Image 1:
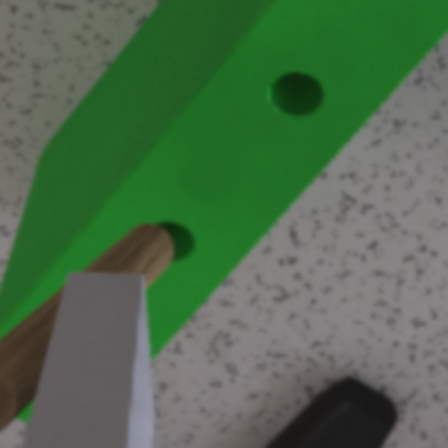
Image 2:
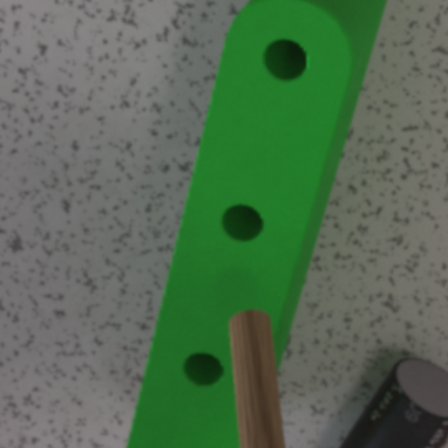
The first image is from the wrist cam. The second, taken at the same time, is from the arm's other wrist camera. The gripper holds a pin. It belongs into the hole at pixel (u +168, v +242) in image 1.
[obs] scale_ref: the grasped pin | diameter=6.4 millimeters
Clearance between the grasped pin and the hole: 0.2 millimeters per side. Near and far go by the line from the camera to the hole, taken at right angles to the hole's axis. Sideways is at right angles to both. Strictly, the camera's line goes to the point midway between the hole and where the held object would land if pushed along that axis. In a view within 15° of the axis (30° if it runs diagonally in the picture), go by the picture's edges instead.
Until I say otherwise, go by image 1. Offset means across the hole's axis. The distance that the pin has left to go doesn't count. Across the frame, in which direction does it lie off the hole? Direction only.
left

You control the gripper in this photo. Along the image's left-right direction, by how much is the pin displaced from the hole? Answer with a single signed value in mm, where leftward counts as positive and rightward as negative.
+2 mm

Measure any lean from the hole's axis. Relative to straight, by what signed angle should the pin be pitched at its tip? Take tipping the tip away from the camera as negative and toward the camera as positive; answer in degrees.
+26°

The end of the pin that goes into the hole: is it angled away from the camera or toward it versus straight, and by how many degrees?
Away from the camera, 26°

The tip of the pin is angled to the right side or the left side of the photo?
It is angled to the right side.

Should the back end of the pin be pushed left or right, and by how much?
Right, 12°

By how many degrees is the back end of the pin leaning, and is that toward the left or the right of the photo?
12°, toward the left.

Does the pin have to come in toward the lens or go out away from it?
out

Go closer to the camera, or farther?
Farther.
